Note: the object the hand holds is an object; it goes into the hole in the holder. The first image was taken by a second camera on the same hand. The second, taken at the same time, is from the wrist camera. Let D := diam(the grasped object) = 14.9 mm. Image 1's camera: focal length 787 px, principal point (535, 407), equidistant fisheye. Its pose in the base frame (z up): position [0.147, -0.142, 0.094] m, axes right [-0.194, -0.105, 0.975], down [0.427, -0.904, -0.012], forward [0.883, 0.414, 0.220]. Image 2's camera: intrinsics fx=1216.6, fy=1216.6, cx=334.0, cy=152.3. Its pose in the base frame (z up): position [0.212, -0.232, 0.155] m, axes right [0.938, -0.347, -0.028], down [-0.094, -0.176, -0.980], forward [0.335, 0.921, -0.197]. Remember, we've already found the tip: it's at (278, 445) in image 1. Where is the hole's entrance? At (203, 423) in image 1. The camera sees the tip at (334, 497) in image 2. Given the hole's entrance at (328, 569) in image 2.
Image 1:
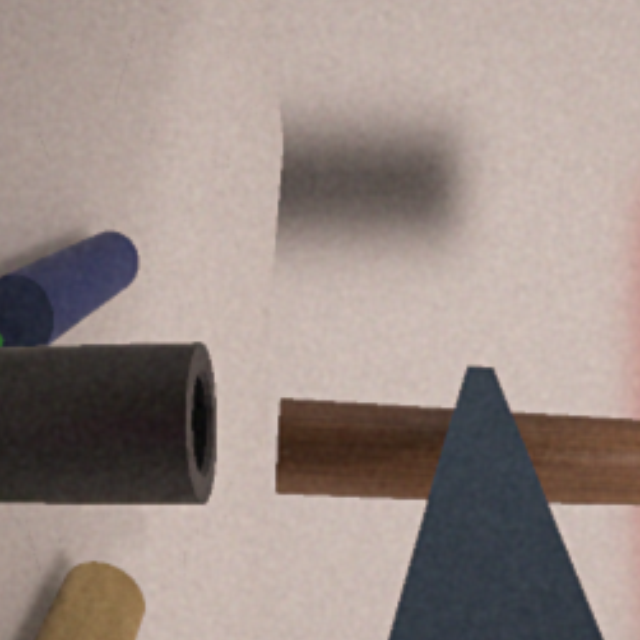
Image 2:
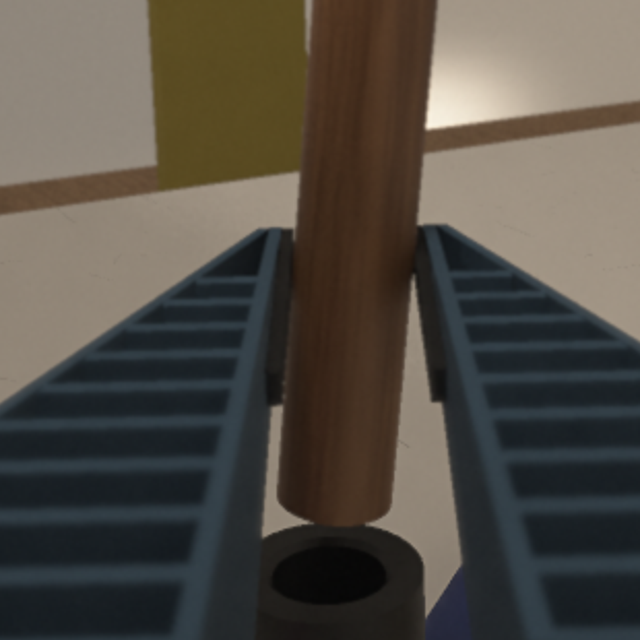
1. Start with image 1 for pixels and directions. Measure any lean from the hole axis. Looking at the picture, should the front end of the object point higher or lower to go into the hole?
lower

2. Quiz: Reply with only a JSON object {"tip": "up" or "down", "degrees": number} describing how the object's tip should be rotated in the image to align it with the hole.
{"tip": "down", "degrees": 4}

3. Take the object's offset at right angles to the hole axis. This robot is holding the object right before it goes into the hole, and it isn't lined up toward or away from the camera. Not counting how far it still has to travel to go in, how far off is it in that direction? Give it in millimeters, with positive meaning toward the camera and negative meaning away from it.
+2 mm

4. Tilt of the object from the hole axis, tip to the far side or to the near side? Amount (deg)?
4° to the near side

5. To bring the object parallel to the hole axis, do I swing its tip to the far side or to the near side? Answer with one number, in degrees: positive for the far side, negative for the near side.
4

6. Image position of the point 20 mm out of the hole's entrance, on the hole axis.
(326, 421)

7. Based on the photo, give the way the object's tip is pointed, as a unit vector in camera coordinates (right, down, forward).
[-0.95, -0.06, -0.29]

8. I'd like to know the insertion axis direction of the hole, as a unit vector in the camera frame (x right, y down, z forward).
[-0.98, 0.01, -0.22]

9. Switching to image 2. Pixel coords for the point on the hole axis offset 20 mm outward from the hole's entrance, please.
(324, 429)

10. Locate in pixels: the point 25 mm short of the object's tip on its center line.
(349, 312)

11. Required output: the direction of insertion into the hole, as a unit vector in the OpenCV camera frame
[0.03, 0.98, 0.20]

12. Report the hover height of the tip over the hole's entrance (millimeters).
12

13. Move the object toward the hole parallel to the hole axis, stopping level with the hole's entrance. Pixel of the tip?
(336, 584)

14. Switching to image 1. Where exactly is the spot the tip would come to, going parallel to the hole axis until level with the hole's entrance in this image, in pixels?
(200, 446)
